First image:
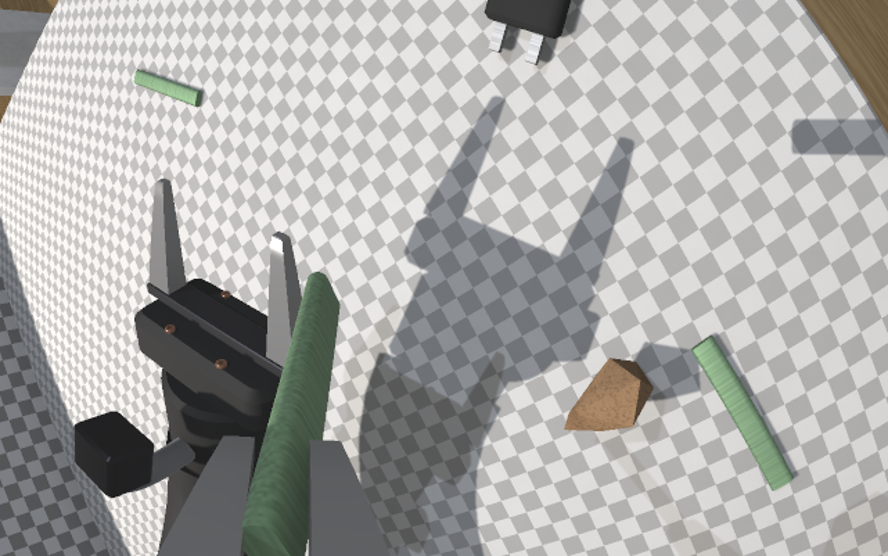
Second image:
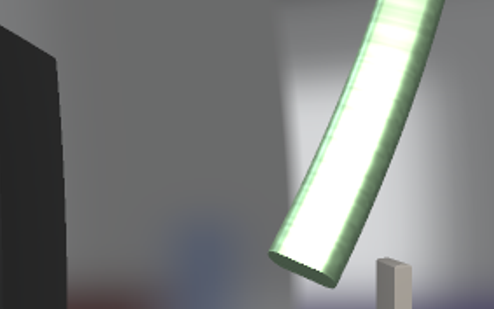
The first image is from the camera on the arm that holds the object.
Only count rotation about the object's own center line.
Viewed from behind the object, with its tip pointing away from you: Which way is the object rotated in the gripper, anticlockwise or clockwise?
Anticlockwise
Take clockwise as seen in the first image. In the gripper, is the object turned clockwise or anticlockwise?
Anticlockwise
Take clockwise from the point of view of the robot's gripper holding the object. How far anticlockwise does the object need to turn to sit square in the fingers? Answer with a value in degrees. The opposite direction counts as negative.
-27.7
